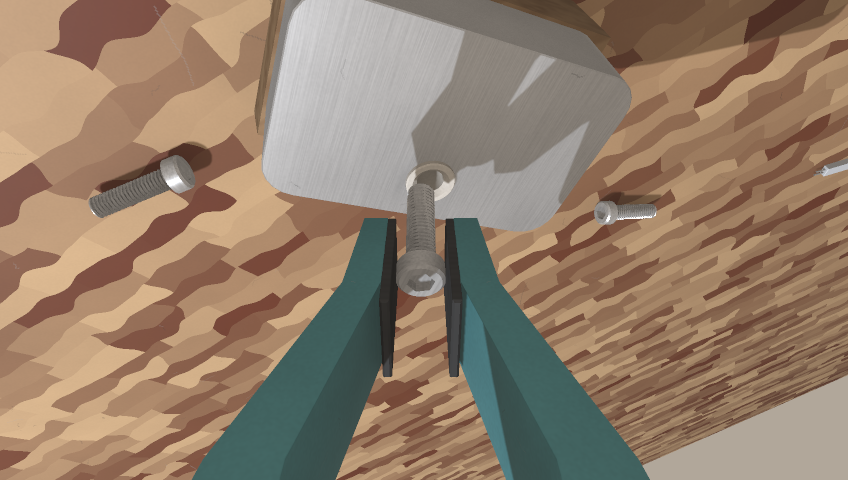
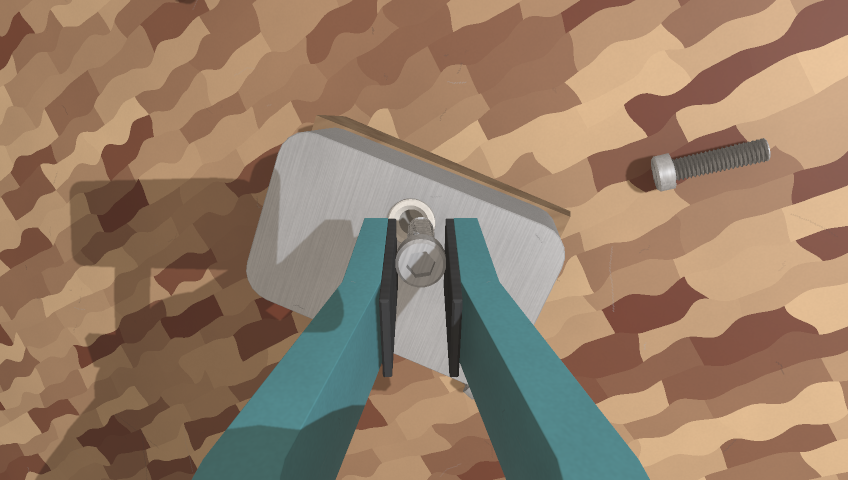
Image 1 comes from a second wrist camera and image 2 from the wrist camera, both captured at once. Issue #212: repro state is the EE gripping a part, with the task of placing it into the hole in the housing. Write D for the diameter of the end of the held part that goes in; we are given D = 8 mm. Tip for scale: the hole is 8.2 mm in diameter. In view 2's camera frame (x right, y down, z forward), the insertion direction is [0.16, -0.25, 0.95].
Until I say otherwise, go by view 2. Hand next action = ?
Tilt the part's back end 9.0° left, pivoting on its tip. Shift the part 4 mm left and 1 mm up in the image. Then guide it straight in.
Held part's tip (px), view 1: (420, 193)
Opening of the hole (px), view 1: (431, 184)
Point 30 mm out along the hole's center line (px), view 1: (450, 258)
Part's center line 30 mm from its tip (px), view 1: (420, 270)
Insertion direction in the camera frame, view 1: [-0.16, -0.72, 0.68]
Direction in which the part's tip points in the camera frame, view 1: [0.00, -0.72, 0.70]
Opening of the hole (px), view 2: (410, 223)
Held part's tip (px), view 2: (420, 228)
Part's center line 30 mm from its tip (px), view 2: (420, 259)
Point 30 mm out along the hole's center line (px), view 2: (390, 248)
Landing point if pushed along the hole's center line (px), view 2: (422, 225)
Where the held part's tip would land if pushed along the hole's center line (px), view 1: (418, 183)
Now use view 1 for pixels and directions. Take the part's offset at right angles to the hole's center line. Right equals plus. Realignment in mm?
4 mm
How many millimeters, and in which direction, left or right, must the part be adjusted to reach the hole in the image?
4 mm, right
